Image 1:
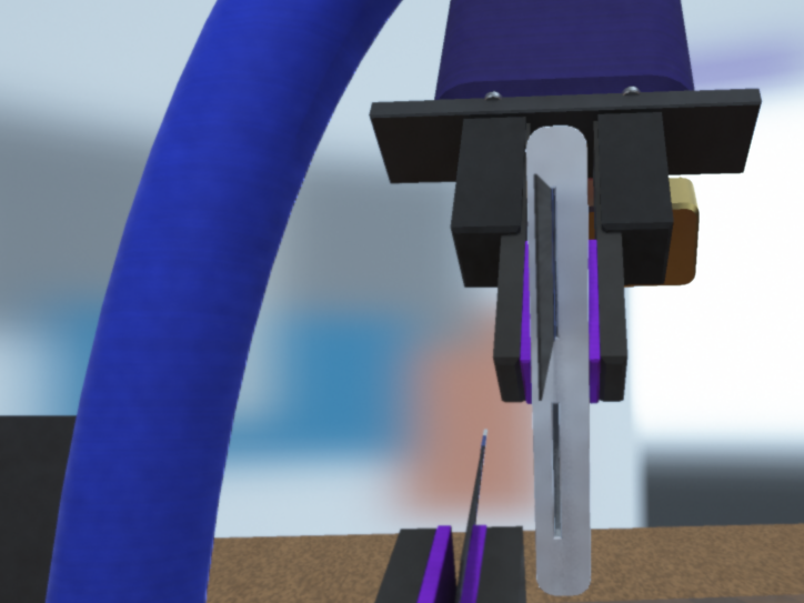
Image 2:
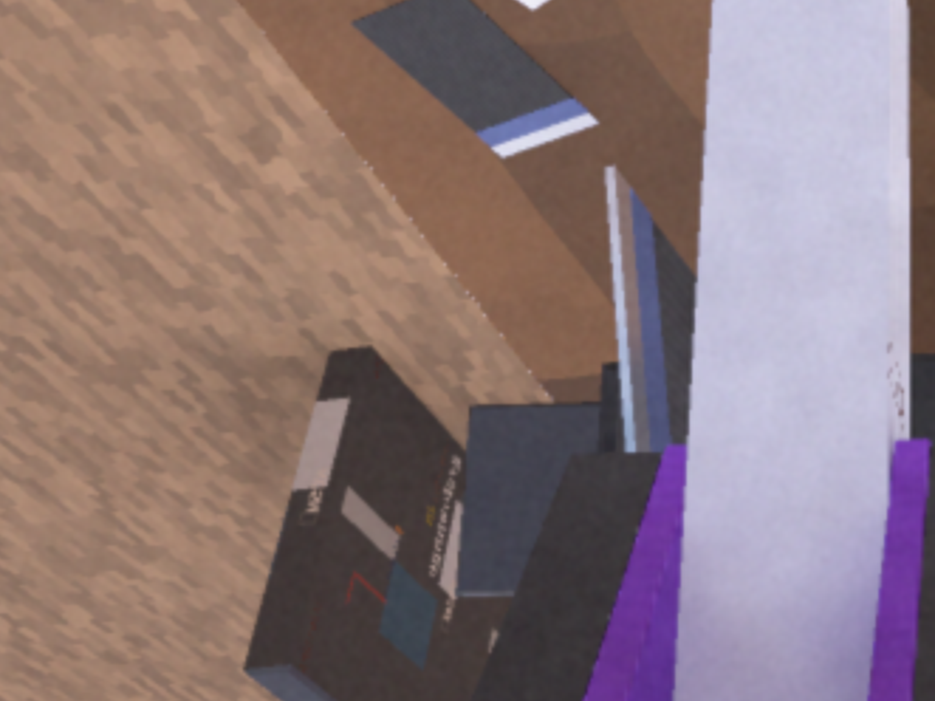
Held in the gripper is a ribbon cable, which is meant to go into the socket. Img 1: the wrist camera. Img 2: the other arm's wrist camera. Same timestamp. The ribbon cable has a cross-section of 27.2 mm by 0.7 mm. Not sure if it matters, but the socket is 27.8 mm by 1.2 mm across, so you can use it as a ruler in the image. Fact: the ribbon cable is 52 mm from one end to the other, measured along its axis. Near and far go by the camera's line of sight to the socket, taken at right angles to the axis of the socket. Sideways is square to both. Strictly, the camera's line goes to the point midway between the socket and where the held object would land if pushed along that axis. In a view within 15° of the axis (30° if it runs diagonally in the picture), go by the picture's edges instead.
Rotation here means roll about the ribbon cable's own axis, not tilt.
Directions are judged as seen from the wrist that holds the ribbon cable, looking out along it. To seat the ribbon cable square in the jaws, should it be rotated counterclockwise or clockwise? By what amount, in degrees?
Counterclockwise, 9°

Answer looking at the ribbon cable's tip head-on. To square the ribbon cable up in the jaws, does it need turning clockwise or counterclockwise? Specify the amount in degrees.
Clockwise, 9°

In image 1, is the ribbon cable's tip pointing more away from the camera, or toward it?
Away
